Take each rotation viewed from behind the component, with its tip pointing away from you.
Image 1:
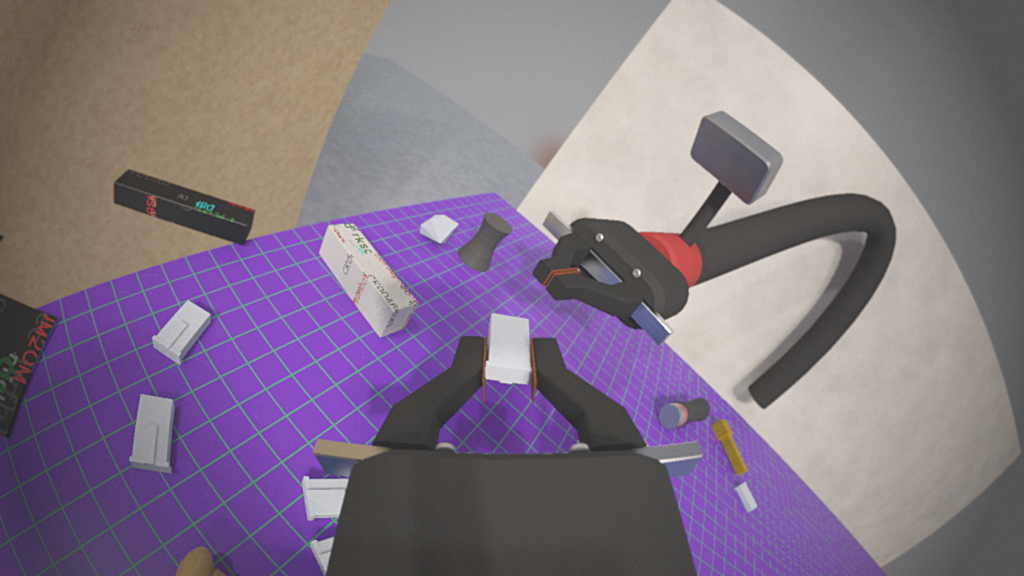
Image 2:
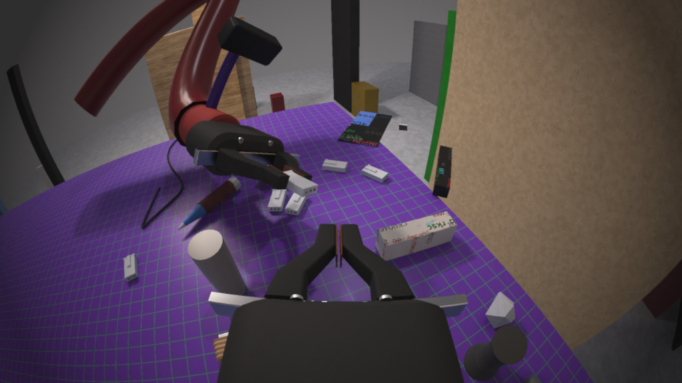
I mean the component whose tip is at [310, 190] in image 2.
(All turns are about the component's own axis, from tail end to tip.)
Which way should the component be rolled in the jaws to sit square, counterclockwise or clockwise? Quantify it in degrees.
counterclockwise, 10°
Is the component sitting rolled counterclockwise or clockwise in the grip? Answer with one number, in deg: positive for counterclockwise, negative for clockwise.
-10
